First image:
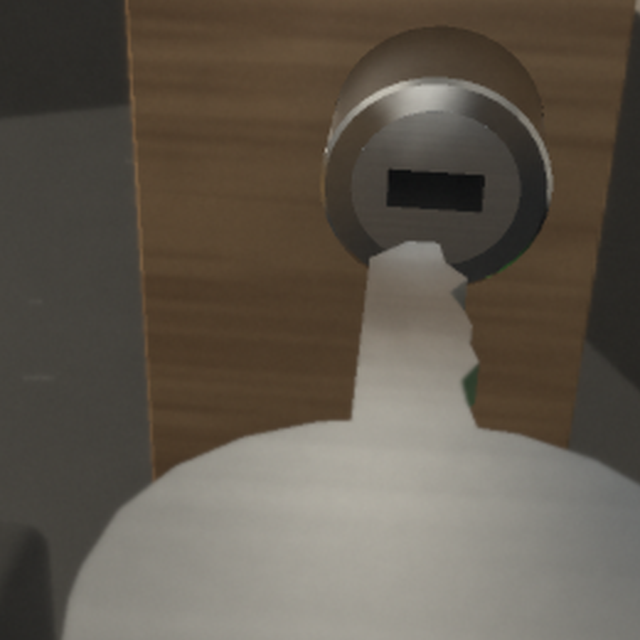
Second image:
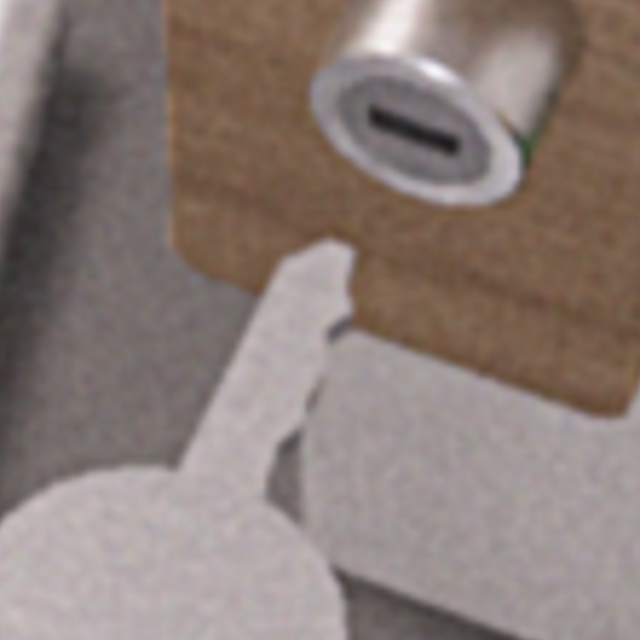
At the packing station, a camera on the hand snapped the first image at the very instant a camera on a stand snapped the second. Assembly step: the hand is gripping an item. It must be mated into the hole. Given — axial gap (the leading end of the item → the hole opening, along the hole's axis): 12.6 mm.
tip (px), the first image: [422, 260]
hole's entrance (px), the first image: [435, 190]
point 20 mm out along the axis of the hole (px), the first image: [428, 327]
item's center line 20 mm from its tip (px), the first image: [418, 422]
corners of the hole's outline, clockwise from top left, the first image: [388, 168], [485, 175], [481, 212], [386, 206]
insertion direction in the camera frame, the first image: [0.06, -0.50, 0.86]
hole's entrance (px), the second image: [414, 131]
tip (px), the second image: [340, 256]
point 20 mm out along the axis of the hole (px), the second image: [309, 343]
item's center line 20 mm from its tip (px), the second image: [236, 467]
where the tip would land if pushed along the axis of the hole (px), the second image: [406, 123]
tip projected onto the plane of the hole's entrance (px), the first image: [427, 181]
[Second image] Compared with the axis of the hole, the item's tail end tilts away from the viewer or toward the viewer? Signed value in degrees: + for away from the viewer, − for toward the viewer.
-3
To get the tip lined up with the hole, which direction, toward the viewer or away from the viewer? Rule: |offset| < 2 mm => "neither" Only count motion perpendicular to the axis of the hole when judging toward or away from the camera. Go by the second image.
neither
